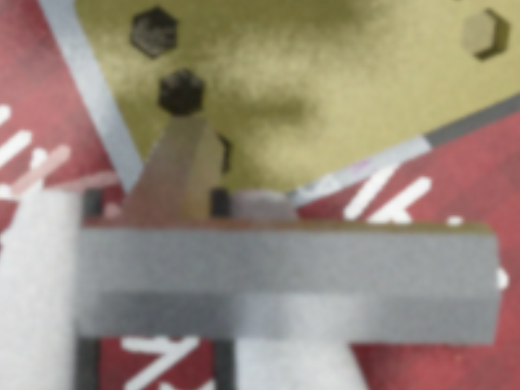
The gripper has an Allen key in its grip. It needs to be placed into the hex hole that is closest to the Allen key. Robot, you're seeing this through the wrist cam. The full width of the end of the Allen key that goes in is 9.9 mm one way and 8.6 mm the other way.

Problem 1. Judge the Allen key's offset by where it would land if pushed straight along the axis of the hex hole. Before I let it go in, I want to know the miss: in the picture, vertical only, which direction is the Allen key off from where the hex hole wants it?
Up
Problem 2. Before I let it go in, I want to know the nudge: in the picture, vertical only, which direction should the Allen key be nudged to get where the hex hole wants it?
Down
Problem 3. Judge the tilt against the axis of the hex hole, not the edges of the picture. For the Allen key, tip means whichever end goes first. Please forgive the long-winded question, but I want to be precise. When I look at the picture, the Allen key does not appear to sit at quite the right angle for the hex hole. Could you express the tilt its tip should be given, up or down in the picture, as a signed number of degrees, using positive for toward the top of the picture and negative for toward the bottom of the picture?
+2°
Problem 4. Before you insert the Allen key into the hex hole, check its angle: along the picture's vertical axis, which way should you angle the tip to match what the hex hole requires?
Up
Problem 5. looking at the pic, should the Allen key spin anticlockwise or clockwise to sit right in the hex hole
anticlockwise
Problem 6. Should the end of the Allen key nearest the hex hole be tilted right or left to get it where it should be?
left
